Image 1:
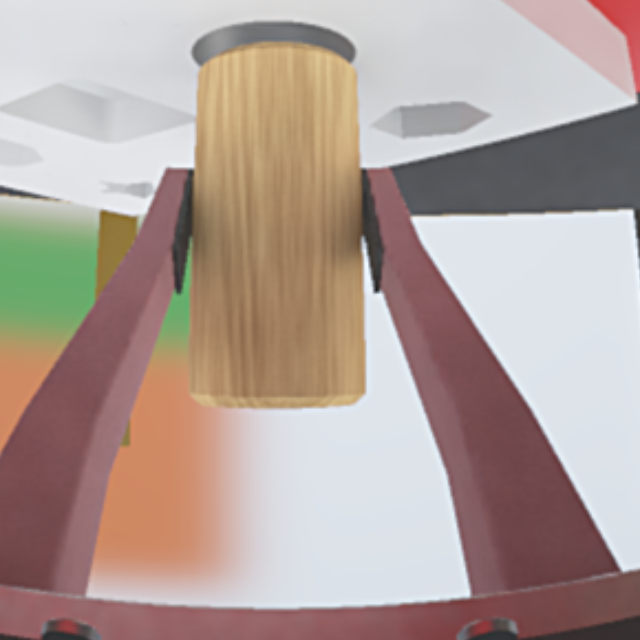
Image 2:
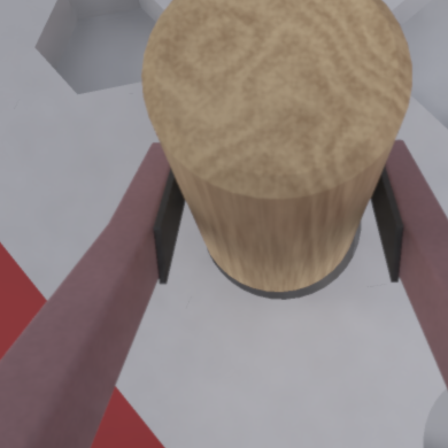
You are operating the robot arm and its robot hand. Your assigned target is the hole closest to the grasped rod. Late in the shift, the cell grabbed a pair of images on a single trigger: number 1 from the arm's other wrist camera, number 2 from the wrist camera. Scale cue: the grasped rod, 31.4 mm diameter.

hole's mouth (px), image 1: (273, 55)
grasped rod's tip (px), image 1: (277, 69)
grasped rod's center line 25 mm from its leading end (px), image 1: (277, 193)
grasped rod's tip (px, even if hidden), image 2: (277, 216)
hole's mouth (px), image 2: (281, 220)
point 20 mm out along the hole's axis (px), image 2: (281, 190)
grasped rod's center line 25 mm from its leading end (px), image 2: (277, 175)
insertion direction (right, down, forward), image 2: [0.02, 0.31, 0.95]
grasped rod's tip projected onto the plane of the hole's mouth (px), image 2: (278, 220)
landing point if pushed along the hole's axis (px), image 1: (277, 55)

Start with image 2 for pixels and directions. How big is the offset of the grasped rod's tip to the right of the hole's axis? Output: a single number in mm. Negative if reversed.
-1

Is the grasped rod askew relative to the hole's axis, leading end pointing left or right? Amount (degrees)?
0 degrees

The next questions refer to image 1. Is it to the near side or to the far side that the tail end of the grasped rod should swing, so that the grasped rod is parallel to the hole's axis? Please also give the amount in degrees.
0 degrees

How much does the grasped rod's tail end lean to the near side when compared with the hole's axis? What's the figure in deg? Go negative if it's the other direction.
0
